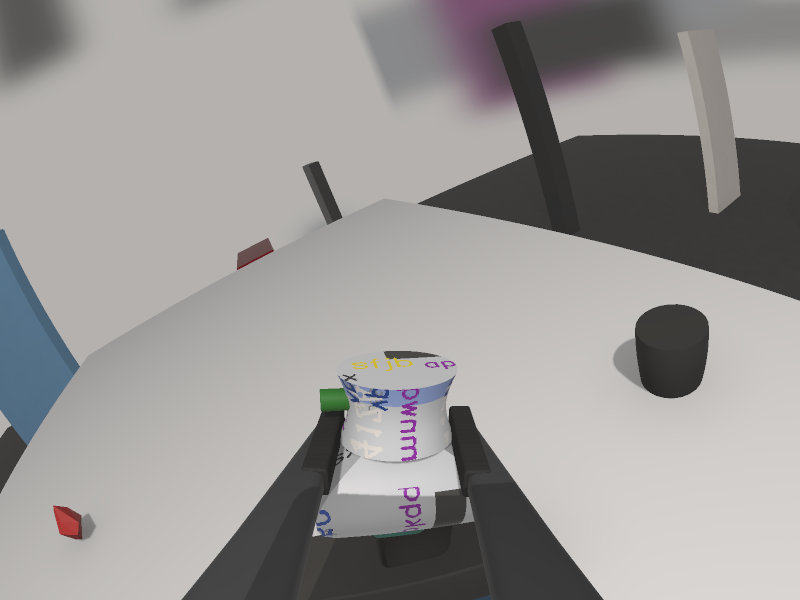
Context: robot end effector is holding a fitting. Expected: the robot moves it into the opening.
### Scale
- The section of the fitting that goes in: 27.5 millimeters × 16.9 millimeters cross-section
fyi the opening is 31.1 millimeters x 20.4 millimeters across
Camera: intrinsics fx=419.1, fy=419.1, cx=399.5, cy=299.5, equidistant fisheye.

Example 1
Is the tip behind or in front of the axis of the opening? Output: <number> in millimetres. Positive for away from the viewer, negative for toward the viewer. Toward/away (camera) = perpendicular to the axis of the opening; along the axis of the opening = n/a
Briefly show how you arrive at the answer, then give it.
Tip at (395, 524), opening at (414, 541)
Gap along the axis ≈ 15.1 mm
Pushed straight in, it lands at (409, 549)
Its miss has a component of 4.6 px toward the viewer
Scale that way ≈ 1.73 px/mm
Offset = 4.6 / 1.73 = 2.7 mm
So: -2.7
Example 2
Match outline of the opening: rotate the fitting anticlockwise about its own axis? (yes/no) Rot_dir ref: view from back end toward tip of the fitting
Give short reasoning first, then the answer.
Across its tip, its midline runs from (367, 527) to (422, 521)
Matched to the opening, that would run from (367, 523) to (423, 524)
So it's rolled about 11° anticlockwise
So: No
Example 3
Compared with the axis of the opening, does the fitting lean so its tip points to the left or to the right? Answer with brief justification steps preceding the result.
Tip at (395, 524)
50 mm back along its center line: (396, 405)
If it were straight, that would be at (337, 415)
The difference has a component of 57.0 px to the right
At about 3.22 px/mm, that's 57.0 / 3.22 = 17.7 mm
Its back end leans asin(17.7 / 50) = 21° that way, so its tip points to the left
So: Left
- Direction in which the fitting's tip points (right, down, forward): [-0.01, 0.98, 0.22]
